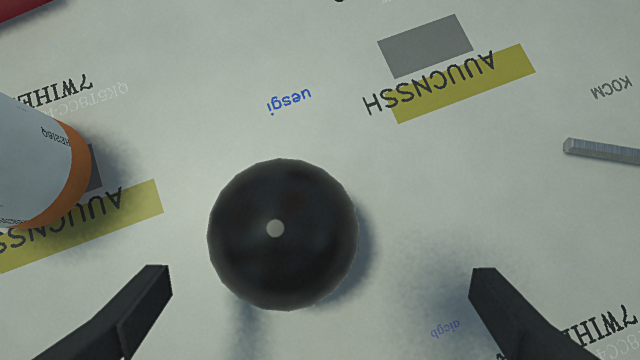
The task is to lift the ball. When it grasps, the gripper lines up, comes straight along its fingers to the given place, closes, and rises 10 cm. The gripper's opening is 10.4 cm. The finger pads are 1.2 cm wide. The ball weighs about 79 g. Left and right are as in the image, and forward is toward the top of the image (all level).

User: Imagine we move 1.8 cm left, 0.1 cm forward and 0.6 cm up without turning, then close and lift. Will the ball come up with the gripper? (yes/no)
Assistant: no

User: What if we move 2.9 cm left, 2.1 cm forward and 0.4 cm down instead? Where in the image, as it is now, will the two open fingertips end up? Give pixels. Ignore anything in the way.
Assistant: [103, 219] and [382, 221]

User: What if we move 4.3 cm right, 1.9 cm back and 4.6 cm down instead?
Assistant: [301, 312] and [522, 314]

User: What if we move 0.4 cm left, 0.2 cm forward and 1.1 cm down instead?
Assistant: [175, 271] and [447, 274]

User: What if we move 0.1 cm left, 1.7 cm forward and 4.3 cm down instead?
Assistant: [210, 235] and [425, 237]

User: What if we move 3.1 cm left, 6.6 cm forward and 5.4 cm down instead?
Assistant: [167, 144] and [358, 145]

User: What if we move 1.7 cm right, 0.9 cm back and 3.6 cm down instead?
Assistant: [242, 293] and [474, 295]

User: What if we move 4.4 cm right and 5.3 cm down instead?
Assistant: [304, 269] and [512, 271]
